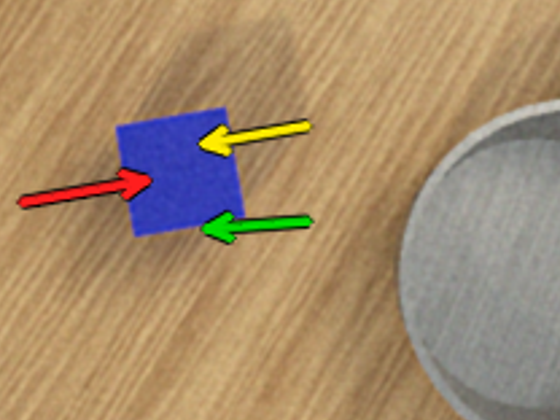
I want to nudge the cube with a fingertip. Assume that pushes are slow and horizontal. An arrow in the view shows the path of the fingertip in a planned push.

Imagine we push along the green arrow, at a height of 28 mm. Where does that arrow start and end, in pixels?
From (307, 221) to (208, 228)

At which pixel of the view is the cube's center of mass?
(179, 173)

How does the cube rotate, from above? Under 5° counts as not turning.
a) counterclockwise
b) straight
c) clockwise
c
